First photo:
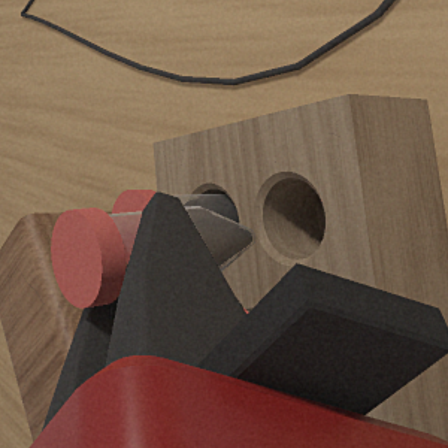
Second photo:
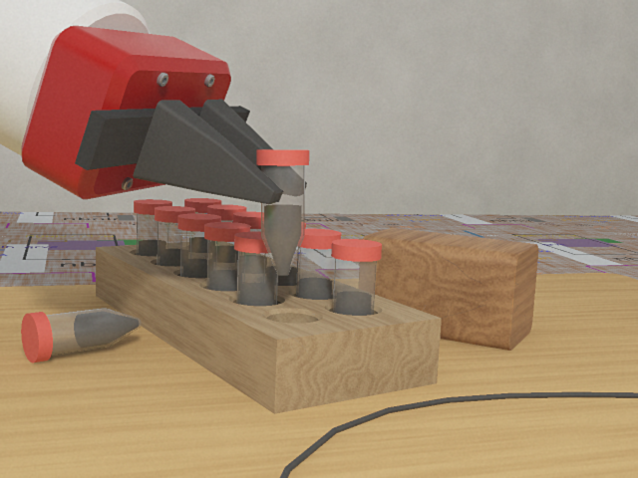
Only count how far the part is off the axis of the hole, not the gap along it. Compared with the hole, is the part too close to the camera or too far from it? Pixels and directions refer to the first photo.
Too close
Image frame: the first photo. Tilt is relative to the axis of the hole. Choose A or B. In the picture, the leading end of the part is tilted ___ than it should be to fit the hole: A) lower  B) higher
B
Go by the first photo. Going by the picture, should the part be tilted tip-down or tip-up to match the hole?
tip-down
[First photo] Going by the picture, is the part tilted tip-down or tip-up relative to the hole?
tip-up
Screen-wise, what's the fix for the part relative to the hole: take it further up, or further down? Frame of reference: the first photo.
Take it further up on the screen.
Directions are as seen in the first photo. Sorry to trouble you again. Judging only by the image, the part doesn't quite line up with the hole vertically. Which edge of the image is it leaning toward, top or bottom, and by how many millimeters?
Bottom, 3.9 mm
